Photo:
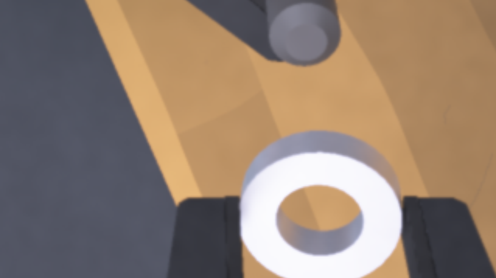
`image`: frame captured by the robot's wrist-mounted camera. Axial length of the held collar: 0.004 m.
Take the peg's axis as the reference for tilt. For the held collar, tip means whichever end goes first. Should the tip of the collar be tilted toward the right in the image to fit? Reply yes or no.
no
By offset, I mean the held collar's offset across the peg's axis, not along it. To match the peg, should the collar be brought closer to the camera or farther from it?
Closer
